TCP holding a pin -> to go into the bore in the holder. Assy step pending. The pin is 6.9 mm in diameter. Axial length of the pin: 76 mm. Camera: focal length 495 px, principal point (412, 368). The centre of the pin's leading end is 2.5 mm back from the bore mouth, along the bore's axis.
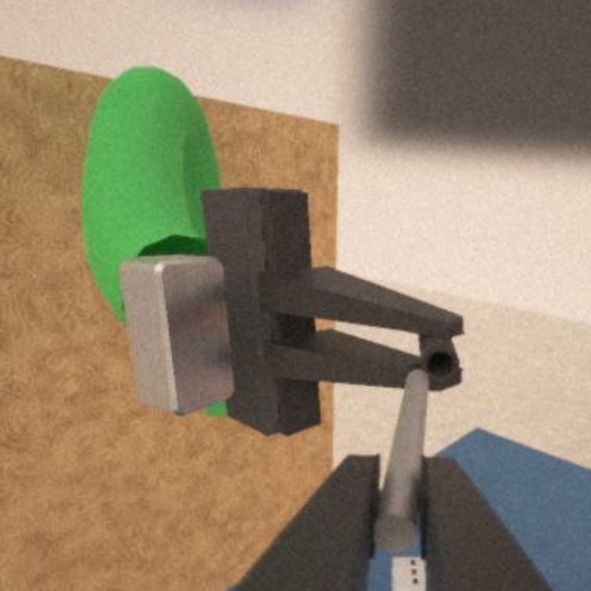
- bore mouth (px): (440, 365)
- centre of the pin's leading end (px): (417, 380)
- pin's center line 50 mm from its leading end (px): (406, 456)
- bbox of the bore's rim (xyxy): [427, 353, 453, 377]
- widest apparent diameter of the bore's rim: 26 px
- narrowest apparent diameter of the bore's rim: 25 px
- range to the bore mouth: 15.2 cm
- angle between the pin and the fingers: 4.5°
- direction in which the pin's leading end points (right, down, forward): [0.06, -0.29, 0.96]
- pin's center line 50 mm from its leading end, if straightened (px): (422, 457)
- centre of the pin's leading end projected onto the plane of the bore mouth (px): (417, 378)
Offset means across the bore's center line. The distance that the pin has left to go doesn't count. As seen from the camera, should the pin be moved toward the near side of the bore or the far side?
near
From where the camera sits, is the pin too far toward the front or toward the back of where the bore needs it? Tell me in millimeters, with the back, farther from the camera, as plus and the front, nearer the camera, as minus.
+3 mm
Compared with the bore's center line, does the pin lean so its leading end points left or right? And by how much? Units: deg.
right, 3.8°
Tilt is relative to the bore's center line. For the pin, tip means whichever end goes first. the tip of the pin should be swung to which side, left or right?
left
